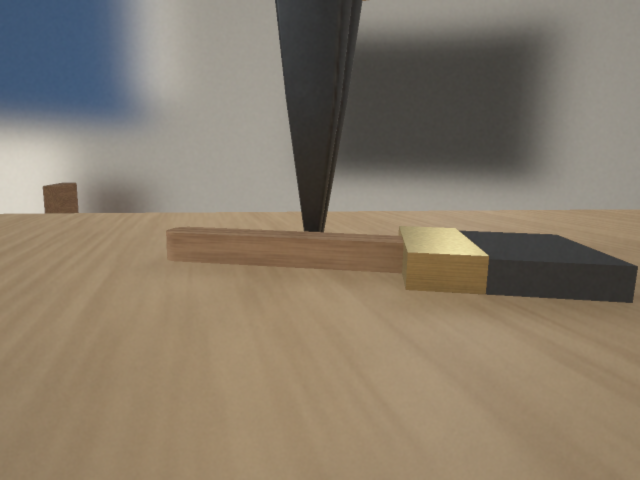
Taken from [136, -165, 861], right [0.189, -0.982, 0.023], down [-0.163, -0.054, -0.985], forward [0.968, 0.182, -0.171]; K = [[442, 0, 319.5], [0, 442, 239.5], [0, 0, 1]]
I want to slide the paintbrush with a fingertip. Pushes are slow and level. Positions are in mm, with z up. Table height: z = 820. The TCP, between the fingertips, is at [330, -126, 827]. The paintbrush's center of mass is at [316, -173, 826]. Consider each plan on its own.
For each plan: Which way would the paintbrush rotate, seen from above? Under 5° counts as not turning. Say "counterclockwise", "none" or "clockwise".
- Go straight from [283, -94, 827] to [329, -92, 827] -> clockwise
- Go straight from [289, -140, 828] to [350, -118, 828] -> clockwise
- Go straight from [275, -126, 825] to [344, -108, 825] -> clockwise
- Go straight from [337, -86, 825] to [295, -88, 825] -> counterclockwise
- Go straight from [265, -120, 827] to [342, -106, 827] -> clockwise
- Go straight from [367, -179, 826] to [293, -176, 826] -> clockwise
